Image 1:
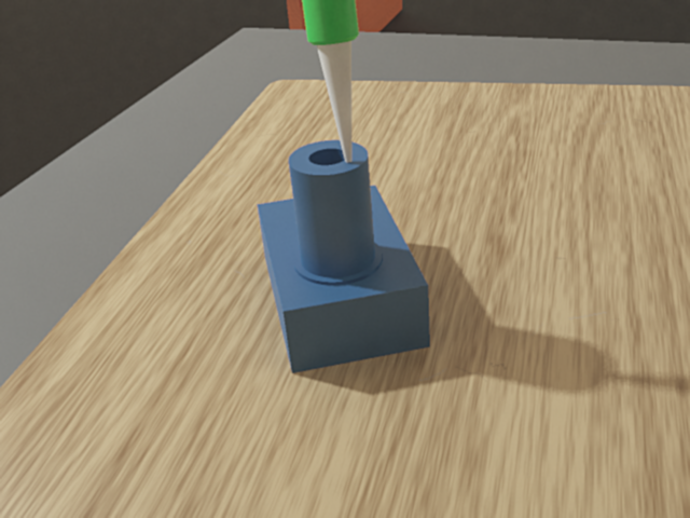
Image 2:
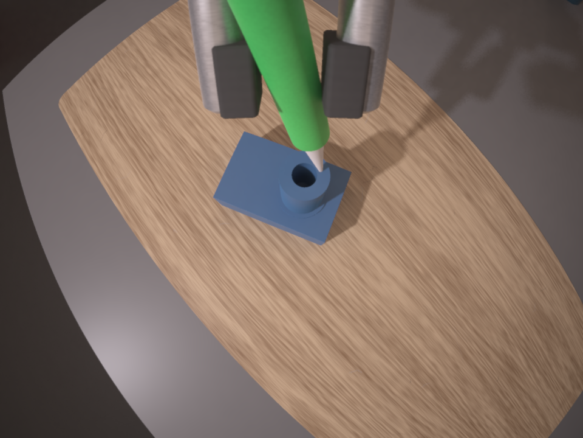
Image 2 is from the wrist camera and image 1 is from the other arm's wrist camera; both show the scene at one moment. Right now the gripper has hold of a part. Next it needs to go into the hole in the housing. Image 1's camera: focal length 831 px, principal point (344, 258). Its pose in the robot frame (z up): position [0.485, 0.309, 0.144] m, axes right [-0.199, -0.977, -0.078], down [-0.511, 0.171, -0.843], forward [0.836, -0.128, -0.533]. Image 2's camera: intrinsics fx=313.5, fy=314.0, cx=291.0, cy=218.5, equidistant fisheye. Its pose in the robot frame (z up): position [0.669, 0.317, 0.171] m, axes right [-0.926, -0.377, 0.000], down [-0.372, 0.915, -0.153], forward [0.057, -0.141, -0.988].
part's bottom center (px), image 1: (348, 161)
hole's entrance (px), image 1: (328, 156)
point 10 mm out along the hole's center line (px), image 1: (324, 120)
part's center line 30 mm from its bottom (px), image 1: (333, 39)
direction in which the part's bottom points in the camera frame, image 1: [0.12, 0.93, 0.35]
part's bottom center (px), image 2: (320, 169)
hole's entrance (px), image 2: (304, 175)
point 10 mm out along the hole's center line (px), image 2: (305, 167)
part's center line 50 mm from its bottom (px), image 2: (298, 97)
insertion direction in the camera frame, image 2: [0.00, 0.15, 0.99]
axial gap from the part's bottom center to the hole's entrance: 0 mm
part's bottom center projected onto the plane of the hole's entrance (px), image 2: (320, 170)
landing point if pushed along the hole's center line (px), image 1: (348, 162)
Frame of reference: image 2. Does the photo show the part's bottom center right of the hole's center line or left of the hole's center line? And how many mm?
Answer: right, 6 mm
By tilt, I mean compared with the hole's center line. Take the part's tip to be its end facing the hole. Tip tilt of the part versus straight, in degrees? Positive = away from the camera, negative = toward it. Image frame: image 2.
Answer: -2°
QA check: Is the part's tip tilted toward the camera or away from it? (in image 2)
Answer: The tip is tilted 2° toward the camera.
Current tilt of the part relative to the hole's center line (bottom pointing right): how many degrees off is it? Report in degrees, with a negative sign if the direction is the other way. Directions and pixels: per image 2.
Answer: 12
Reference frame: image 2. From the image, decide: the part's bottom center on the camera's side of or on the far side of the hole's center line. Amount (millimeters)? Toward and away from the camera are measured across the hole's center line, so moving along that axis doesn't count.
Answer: far side, 3 mm
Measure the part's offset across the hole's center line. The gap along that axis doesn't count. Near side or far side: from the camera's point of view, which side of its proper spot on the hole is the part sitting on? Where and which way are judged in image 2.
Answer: Far side
